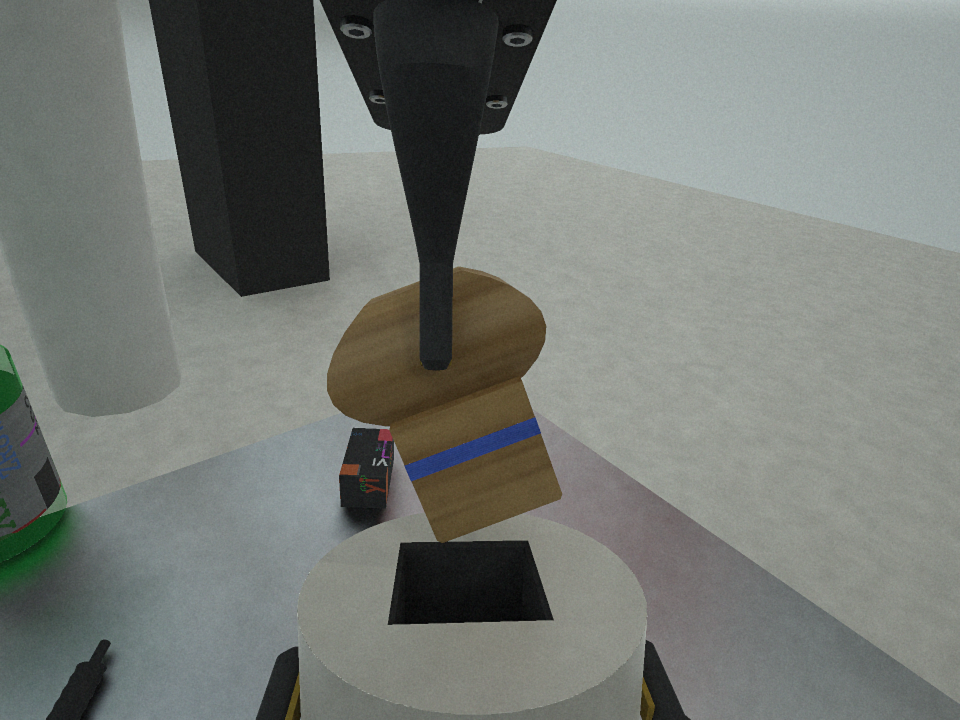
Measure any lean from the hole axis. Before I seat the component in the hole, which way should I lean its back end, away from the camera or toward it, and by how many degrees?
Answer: Away from the camera, by 6.2 degrees.
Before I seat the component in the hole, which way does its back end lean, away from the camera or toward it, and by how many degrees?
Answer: Toward the camera, by 6.2 degrees.
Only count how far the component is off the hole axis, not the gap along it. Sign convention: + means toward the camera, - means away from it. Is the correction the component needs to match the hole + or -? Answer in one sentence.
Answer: The correction is +.
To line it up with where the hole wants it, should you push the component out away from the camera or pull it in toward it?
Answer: Pull in
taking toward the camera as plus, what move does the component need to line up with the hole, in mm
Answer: +14.2 mm
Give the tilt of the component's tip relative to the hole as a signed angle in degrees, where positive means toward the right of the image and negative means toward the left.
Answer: +20.8°
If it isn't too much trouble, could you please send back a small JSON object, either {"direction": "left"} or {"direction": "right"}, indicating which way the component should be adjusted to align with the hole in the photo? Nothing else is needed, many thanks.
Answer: {"direction": "left"}
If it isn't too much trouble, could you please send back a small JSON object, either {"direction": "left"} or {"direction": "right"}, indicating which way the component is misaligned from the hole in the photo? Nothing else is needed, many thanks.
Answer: {"direction": "right"}
